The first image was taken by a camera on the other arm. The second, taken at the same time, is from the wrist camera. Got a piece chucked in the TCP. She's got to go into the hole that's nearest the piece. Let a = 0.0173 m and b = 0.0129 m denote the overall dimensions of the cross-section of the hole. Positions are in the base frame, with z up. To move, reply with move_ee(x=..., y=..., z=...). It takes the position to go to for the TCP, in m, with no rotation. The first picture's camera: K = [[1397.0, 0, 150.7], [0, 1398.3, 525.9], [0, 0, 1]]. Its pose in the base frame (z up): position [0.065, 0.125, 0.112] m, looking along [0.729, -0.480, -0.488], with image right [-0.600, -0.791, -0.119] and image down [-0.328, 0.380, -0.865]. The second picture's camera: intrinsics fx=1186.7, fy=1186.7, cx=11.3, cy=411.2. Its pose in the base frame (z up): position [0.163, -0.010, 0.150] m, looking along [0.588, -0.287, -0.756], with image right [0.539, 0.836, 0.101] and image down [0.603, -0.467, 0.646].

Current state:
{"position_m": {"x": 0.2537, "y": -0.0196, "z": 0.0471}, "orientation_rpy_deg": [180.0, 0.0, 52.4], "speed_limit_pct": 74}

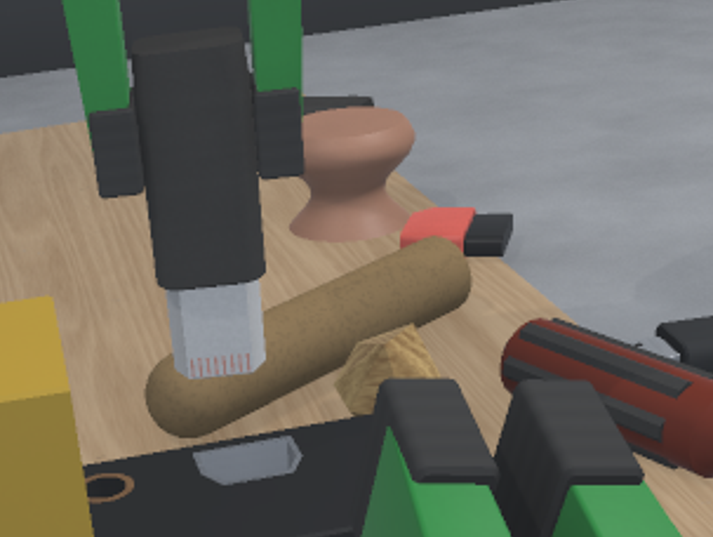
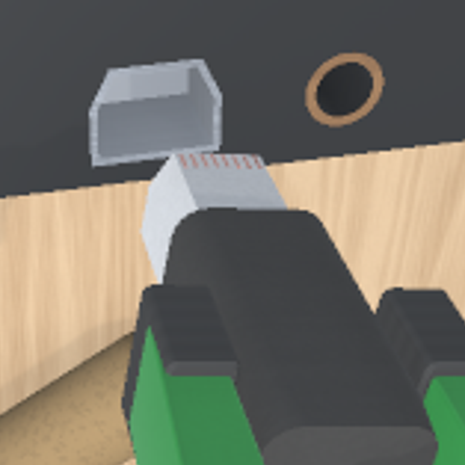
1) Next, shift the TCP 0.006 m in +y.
move_ee(x=0.2537, y=-0.0136, z=0.0471)

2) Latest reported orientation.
[180.0, 0.0, 52.4]

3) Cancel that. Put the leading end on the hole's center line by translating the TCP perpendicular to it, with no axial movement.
move_ee(x=0.2498, y=-0.0212, z=0.0471)
